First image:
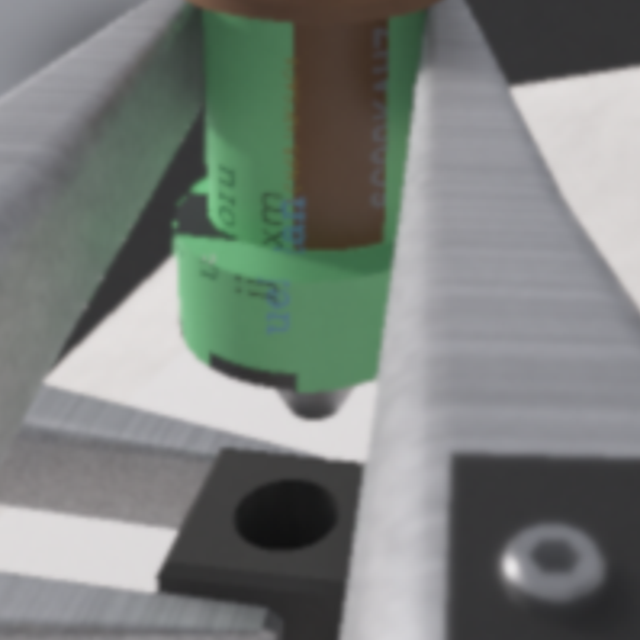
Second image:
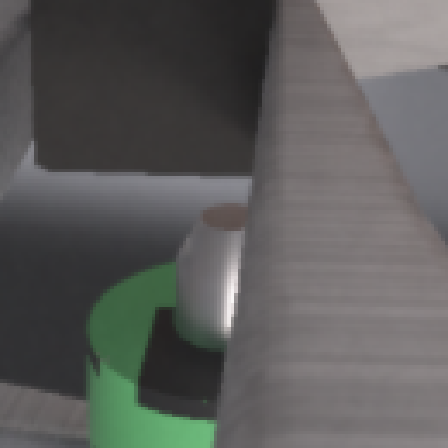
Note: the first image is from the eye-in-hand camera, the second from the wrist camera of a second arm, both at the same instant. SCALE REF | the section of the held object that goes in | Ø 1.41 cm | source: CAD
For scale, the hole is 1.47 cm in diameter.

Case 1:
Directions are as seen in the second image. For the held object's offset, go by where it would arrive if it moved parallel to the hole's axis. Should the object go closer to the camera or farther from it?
Closer
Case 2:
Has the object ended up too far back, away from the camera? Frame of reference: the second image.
Yes
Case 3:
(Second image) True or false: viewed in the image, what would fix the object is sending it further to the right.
False
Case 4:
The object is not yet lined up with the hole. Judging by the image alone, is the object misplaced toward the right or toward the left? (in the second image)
Toward the right
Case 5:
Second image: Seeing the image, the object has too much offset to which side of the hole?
The right
